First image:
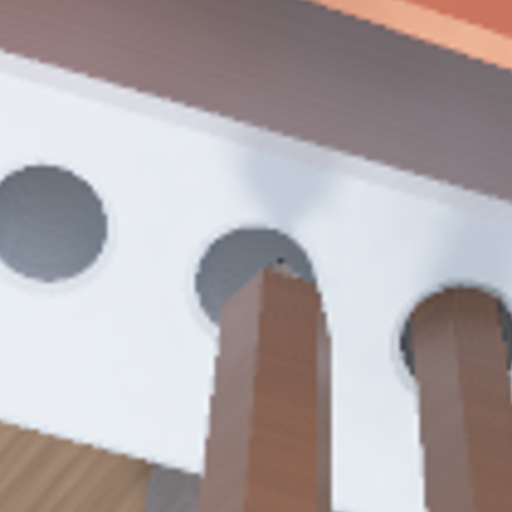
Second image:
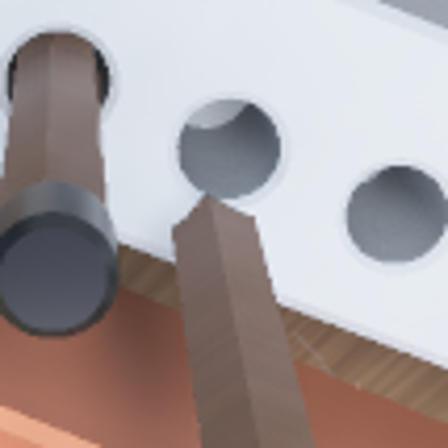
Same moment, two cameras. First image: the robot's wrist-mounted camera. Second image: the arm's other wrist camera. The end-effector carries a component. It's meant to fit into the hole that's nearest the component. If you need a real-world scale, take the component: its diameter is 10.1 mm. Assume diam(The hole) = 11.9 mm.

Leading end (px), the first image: (280, 264)
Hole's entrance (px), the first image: (255, 288)
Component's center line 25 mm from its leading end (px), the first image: (274, 354)
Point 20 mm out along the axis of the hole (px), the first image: (250, 371)
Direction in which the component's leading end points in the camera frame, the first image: [-0.02, -0.47, 0.88]
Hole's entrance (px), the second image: (229, 151)
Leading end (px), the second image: (206, 198)
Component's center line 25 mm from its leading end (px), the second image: (220, 271)
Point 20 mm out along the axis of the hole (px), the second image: (243, 192)
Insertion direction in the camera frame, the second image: [0.02, -0.29, 0.96]
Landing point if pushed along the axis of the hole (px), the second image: (203, 187)
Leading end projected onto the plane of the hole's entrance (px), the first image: (281, 244)
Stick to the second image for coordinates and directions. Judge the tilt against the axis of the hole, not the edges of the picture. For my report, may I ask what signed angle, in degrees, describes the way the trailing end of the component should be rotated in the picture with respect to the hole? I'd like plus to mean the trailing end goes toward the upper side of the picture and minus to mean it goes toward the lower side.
+3.5°
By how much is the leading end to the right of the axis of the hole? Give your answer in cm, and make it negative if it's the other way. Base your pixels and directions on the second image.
-0.29
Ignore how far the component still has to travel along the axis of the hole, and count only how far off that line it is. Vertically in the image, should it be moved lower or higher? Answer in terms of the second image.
Higher
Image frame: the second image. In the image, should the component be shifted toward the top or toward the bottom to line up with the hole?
Toward the top
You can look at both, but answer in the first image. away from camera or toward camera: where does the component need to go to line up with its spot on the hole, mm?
away from camera, 4.7 mm
